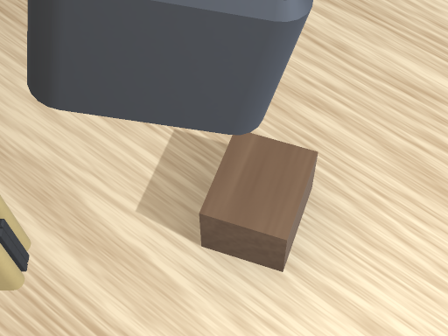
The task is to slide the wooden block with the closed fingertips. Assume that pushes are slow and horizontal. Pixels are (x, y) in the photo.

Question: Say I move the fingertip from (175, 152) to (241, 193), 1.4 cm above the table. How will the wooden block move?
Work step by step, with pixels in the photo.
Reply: In the photo, it goes mostly right.
The center of mass is at (258, 199).
The push's line passes through the center of mass.
Pushing right, through the center of mass, slides it with almost no turn.
Answer: It slides along with almost no turn.
